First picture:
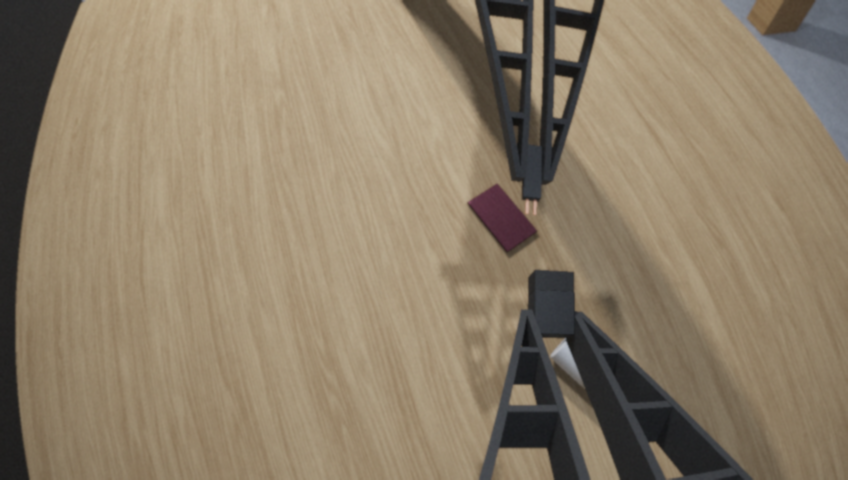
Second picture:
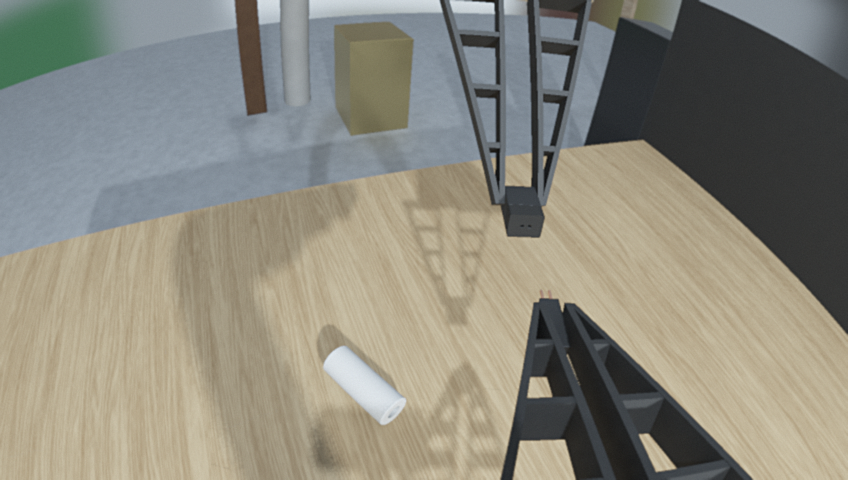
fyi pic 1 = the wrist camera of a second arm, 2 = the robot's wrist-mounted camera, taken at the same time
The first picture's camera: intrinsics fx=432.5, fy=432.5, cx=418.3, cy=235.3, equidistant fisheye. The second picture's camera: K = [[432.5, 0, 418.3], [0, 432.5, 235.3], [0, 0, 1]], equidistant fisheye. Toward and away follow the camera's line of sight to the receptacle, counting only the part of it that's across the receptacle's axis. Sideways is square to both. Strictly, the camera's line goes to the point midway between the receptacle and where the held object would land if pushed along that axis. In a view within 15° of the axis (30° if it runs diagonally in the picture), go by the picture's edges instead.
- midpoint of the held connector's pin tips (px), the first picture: (530, 214)
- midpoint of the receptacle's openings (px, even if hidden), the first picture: (550, 274)
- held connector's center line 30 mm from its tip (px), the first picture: (532, 152)
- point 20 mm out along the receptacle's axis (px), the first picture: (549, 226)
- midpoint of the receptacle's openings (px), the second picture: (525, 226)
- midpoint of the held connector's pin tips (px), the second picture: (545, 290)
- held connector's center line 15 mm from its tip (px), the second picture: (551, 316)
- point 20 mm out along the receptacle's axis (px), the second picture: (533, 256)
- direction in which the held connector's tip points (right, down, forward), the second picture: [0.06, -0.56, 0.83]
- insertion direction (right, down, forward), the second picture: [0.03, -0.63, 0.78]
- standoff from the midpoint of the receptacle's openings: 29 mm
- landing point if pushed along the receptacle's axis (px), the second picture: (533, 244)
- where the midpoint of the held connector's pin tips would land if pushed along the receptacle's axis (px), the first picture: (531, 280)
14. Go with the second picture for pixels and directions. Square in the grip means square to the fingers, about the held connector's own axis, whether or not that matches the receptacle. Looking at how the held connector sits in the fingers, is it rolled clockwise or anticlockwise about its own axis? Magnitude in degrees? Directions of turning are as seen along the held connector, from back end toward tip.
Unclear from this view: probably between 5 degrees clockwise and 24 degrees anticlockwise. A closer look or another angle would help.
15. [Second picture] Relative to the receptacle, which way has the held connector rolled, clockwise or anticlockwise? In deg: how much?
Hard to tell from this view: probably between 4 degrees clockwise and 26 degrees anticlockwise. I'd look again from closer, or from another side.
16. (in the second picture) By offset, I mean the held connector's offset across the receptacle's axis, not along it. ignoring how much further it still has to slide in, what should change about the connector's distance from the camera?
make it closer
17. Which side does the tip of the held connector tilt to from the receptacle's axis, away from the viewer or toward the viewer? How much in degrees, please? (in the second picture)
away, 5 degrees
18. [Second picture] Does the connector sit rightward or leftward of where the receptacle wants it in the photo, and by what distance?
Rightward, 1 mm
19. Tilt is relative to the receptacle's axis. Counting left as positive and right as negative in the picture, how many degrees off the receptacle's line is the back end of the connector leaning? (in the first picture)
-3°
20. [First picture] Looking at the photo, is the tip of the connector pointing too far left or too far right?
It's pointing too far left.
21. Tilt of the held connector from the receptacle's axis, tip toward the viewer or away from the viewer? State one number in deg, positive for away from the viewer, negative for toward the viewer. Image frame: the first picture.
4
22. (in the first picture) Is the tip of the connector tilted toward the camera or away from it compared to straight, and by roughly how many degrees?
Away from the camera, 4°
